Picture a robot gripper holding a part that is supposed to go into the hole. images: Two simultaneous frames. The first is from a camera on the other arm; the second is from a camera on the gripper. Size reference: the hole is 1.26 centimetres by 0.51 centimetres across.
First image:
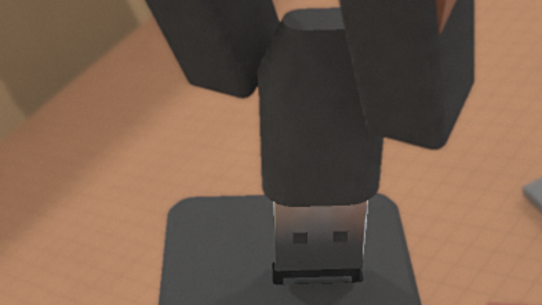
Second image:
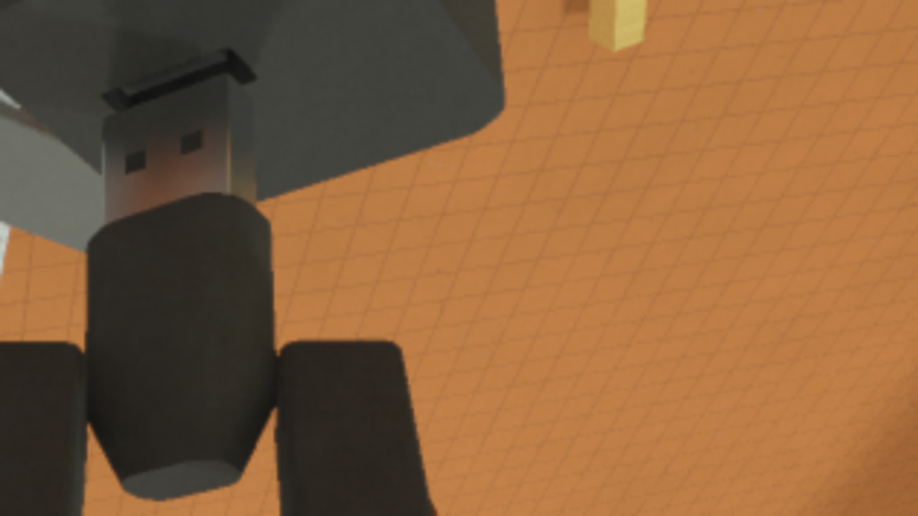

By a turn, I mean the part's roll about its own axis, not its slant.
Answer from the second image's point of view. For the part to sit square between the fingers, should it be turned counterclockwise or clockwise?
clockwise
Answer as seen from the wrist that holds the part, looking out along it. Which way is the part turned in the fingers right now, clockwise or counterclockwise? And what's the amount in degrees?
counterclockwise, 30.9°
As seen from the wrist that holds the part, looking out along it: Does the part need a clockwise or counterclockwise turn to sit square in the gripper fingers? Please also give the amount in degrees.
clockwise, 30.9°
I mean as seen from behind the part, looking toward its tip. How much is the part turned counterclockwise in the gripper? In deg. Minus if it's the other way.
+30.9
